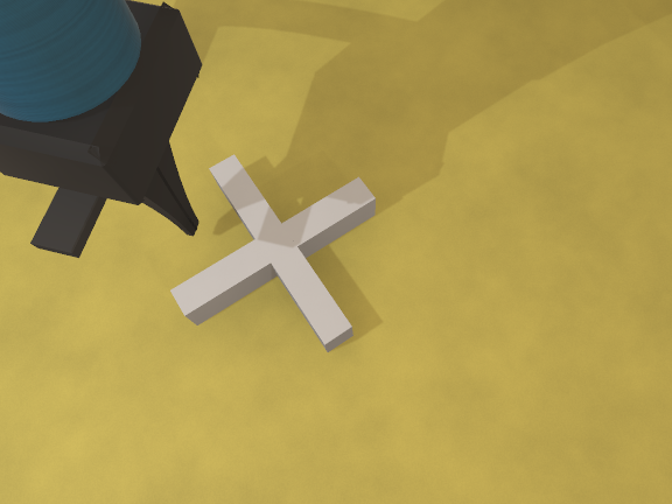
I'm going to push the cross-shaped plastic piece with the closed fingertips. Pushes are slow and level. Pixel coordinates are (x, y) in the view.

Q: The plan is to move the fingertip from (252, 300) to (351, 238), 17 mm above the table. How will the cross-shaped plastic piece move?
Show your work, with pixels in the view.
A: In the view, it goes mostly right.
The center of mass is at (279, 250). Projected to the push's height, it's at (277, 246).
The push's line passes below the center of mass.
Pushing right, below the center of mass, turns it counterclockwise.
Answer: It slides, and turns counterclockwise by about 40° (seen from above).
